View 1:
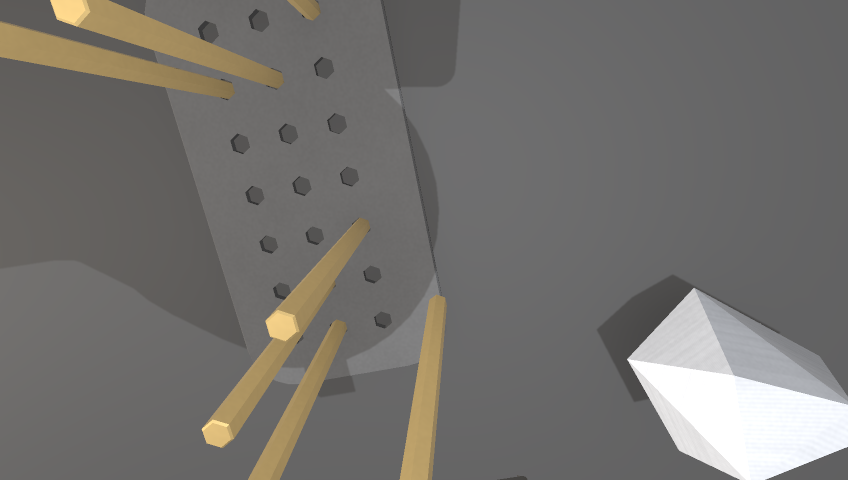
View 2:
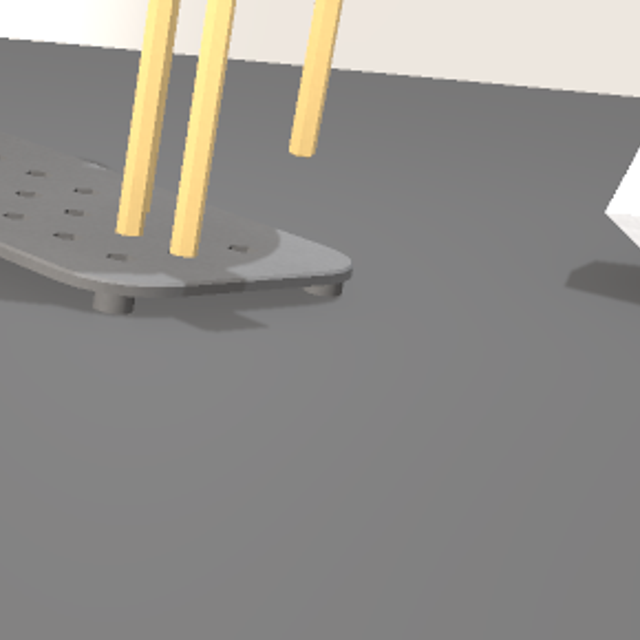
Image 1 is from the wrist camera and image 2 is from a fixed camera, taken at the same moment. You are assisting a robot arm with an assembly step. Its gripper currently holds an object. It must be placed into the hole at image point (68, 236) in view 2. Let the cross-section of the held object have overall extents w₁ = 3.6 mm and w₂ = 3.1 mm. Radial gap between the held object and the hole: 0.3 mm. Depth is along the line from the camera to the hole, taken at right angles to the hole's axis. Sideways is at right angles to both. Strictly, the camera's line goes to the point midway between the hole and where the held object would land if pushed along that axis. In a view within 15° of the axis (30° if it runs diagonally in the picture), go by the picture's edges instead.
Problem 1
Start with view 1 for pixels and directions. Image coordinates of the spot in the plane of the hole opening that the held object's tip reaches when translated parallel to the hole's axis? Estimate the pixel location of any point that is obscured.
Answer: (437, 284)
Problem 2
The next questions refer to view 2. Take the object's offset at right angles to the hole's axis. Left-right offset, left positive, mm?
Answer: -29 mm
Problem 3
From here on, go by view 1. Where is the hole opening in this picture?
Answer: (282, 291)
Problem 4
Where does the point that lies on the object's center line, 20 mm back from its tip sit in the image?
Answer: (430, 364)
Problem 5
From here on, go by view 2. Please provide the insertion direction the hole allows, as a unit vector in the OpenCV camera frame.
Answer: [-0.09, 0.93, 0.37]
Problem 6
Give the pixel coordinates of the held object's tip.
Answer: (301, 153)
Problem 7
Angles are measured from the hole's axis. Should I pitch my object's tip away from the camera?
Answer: No.
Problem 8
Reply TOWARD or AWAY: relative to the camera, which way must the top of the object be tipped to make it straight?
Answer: AWAY
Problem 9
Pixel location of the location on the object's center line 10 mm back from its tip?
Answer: (314, 81)
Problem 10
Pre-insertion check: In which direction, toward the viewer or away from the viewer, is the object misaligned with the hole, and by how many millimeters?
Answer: Away from the viewer, 20 mm
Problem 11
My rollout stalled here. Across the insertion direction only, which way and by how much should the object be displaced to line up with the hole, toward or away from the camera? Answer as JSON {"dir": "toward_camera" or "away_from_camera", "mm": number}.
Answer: {"dir": "toward_camera", "mm": 20}
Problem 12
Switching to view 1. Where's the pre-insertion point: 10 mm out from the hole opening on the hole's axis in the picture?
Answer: (265, 308)
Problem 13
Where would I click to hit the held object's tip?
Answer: (438, 302)
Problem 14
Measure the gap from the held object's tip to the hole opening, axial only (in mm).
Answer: 11
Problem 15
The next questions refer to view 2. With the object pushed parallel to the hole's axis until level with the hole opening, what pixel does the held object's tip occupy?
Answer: (288, 232)
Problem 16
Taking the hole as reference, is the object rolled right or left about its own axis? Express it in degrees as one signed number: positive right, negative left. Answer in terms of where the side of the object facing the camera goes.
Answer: 0
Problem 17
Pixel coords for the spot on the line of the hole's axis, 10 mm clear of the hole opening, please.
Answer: (78, 160)
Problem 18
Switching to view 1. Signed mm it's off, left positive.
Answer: -30 mm
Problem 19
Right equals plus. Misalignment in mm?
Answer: 30 mm
